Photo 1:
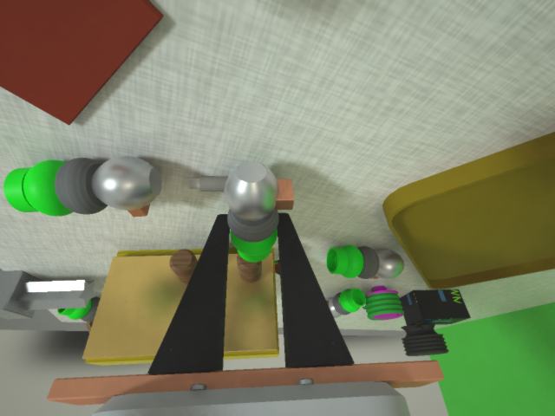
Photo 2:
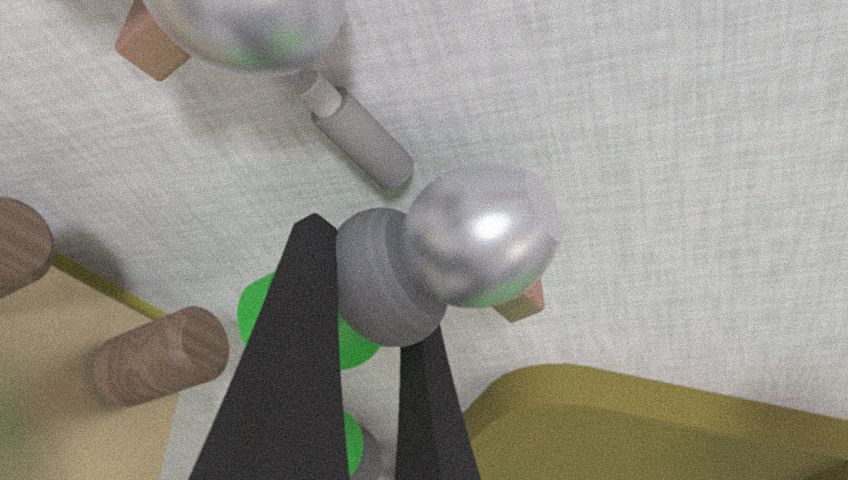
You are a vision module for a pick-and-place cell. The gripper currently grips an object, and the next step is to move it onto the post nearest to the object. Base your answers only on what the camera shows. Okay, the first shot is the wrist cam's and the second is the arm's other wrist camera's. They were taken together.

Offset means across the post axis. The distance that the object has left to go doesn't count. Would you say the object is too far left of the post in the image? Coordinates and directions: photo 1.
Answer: No

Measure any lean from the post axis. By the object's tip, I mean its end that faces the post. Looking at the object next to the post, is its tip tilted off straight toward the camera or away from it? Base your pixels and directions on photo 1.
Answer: Its tip is tilted off toward the camera.
